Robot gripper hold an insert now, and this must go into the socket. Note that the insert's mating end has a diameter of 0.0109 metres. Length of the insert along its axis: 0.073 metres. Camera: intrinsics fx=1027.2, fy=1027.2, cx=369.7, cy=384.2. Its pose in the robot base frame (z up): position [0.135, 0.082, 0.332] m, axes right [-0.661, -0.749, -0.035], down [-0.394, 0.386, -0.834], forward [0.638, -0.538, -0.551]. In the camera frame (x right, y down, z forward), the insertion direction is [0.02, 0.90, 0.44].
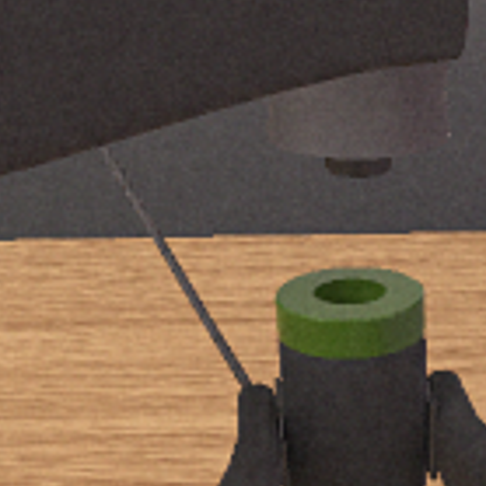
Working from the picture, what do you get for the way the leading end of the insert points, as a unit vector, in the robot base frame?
[-0.05, 0.09, -0.99]

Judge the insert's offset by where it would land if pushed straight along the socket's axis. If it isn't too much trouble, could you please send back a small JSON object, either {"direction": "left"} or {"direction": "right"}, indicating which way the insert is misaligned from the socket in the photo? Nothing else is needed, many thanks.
{"direction": "right"}

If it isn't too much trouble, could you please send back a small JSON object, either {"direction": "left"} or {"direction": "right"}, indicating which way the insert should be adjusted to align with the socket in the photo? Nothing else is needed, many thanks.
{"direction": "left"}

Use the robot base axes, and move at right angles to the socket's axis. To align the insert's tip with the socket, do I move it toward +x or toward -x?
-x

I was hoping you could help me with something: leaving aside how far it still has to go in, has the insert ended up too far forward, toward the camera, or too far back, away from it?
back

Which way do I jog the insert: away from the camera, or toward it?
toward

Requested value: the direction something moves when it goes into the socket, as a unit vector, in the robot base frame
[-0.09, 0.09, -0.99]

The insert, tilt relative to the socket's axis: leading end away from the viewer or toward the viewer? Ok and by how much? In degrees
away, 1.9°

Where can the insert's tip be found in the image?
(358, 168)

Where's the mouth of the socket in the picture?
(350, 291)

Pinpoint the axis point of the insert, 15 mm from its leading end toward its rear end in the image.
(358, 75)

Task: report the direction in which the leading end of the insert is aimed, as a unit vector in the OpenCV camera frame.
[0.00, 0.88, 0.47]

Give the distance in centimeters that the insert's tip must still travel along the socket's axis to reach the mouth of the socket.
1.96 cm

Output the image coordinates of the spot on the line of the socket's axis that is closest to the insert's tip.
(346, 176)

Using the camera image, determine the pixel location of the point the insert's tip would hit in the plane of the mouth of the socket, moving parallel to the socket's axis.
(362, 281)
